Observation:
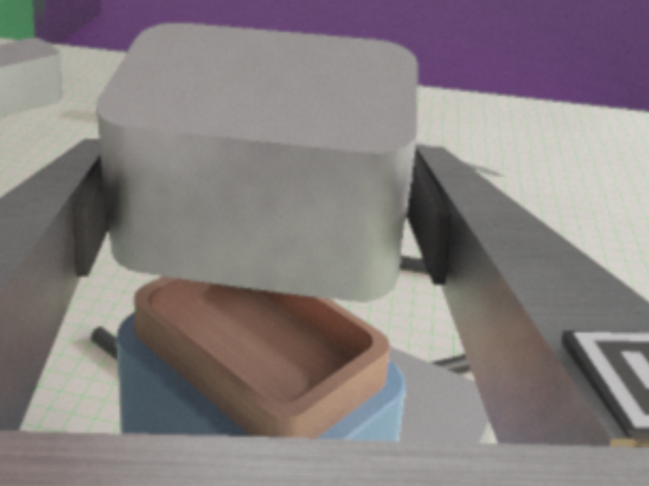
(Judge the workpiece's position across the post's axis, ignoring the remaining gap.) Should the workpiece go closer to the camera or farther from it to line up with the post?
Closer
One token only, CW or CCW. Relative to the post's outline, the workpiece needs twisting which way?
CW
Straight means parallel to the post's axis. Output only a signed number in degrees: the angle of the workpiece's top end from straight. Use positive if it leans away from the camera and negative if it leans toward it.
-8.7
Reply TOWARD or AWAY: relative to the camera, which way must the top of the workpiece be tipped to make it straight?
AWAY
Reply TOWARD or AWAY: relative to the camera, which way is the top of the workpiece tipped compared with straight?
TOWARD
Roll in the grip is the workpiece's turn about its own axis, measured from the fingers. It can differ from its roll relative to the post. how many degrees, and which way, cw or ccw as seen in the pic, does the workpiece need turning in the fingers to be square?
8.7° ccw
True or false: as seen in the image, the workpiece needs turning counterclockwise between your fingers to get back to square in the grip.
True
